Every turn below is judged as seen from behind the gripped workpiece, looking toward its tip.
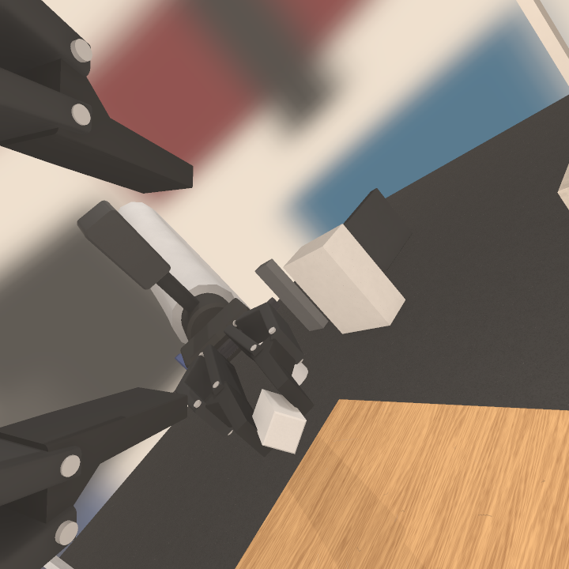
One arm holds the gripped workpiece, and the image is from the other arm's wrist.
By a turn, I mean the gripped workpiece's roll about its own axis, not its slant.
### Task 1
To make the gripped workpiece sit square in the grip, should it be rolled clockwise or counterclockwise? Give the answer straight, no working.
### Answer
Counterclockwise
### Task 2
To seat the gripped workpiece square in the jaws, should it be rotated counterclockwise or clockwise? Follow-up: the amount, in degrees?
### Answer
27° counterclockwise
